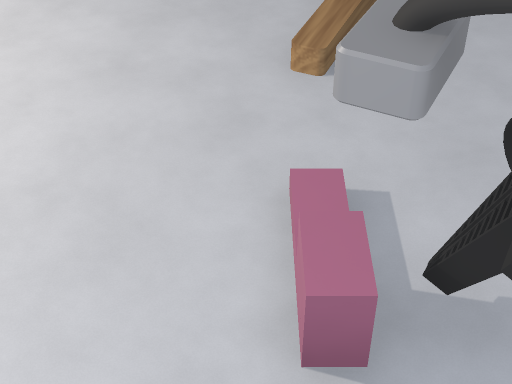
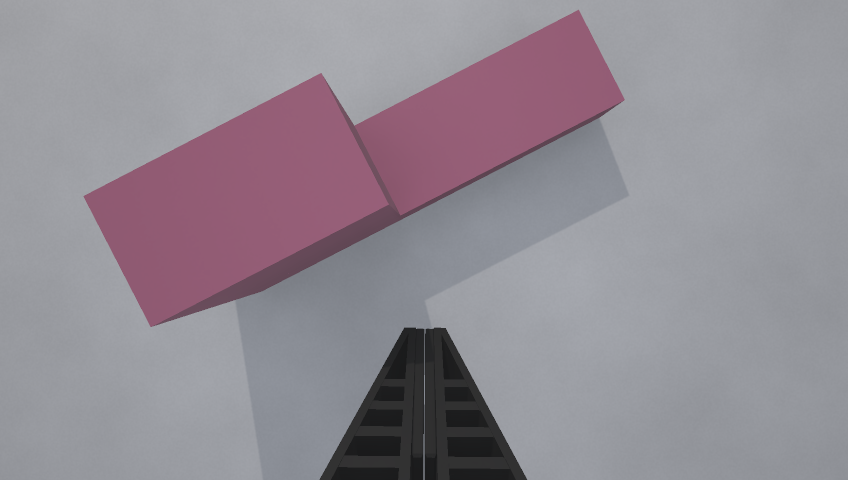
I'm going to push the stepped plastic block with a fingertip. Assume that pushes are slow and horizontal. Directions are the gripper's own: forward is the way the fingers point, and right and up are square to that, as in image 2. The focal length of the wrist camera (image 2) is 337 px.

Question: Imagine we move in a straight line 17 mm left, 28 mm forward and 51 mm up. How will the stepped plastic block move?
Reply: It slides, and turns counterclockwise by about 25° (seen from above).

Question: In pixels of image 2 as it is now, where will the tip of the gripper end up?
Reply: (369, 146)

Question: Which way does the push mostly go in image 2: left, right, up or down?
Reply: up

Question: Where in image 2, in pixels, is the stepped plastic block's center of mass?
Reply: (351, 180)
